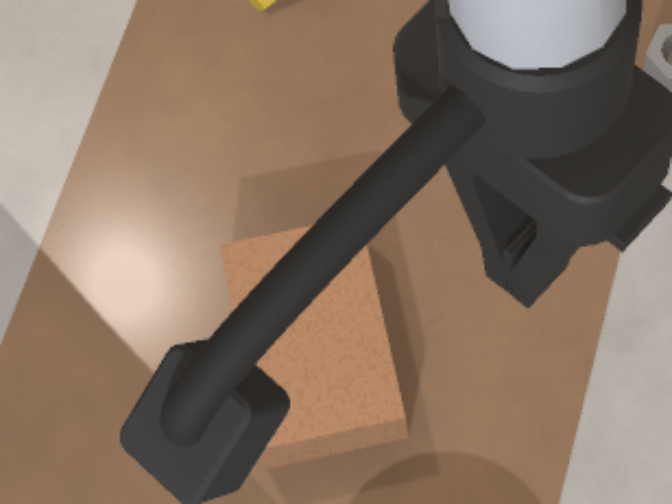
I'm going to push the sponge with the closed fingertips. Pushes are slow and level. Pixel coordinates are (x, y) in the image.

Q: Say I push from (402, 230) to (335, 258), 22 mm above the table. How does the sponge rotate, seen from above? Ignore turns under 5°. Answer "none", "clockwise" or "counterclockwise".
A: counterclockwise
